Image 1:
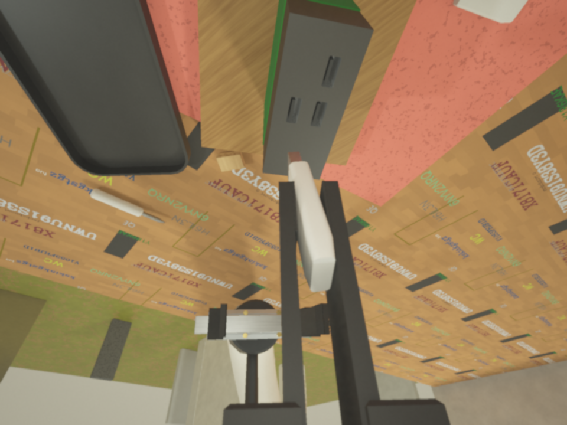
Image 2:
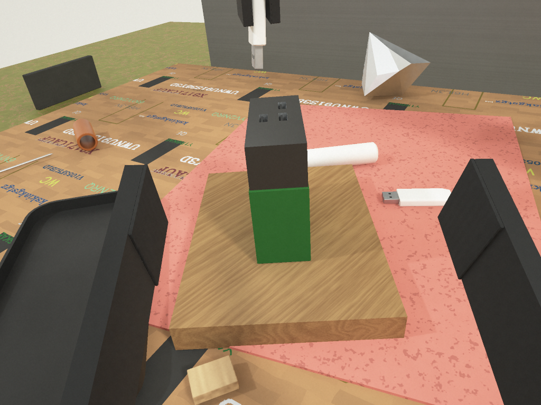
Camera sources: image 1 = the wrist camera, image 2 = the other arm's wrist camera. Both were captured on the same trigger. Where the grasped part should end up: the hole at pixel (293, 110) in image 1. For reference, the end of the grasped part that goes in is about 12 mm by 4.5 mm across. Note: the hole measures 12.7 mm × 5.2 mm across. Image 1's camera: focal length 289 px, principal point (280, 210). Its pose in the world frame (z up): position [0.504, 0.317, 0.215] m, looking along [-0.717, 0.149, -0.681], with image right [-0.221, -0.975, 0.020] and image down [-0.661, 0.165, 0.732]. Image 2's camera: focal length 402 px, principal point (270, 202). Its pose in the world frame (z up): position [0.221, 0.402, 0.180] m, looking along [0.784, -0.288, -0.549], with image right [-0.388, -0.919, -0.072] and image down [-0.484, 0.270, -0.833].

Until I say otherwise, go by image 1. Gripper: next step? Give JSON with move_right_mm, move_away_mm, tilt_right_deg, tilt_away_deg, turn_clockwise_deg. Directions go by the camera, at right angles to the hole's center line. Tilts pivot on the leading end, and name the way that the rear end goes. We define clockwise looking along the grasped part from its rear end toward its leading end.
{"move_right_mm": 2.4, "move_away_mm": -6.1, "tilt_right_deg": -6, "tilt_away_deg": 5, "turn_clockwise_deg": 10}
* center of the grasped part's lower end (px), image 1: (293, 164)
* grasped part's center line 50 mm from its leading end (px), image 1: (319, 263)
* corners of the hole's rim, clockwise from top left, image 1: (291, 96), (302, 98), (296, 123), (285, 122)
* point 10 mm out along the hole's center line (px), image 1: (295, 122)
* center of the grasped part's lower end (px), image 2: (257, 67)
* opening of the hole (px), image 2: (263, 118)
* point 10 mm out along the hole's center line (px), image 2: (261, 101)
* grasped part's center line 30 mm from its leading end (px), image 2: (256, 6)
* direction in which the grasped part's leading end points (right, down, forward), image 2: [0.00, 0.89, 0.46]
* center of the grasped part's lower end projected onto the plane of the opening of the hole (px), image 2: (262, 122)
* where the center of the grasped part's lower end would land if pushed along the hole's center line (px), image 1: (290, 123)
